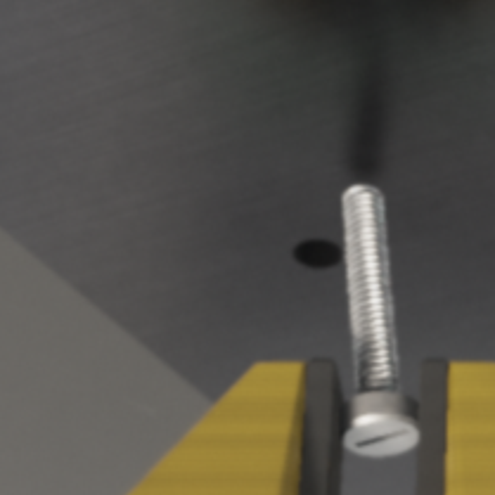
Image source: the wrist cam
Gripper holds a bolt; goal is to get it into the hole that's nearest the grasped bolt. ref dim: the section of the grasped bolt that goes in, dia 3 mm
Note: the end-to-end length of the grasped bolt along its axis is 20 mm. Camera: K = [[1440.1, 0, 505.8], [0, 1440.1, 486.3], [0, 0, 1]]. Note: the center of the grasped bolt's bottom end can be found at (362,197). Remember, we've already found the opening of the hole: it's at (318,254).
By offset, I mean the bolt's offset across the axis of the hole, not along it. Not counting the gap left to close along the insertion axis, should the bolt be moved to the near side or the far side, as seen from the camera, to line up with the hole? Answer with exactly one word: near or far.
far
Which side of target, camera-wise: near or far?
Near.
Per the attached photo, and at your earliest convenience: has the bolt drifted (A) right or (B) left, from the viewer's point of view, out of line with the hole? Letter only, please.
A
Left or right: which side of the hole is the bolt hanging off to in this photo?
right
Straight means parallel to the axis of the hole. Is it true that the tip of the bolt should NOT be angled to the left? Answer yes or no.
yes
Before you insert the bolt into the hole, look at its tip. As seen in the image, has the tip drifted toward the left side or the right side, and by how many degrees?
The left side, 4 degrees
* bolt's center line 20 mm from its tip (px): (381,434)
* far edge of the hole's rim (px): (318,268)
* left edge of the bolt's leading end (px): (342,197)
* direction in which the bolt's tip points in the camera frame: [-0.11, -0.90, 0.43]
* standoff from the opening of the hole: 1 mm
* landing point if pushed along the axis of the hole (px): (362,182)
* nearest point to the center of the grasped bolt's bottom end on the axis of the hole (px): (317,268)
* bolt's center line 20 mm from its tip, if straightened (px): (359,435)
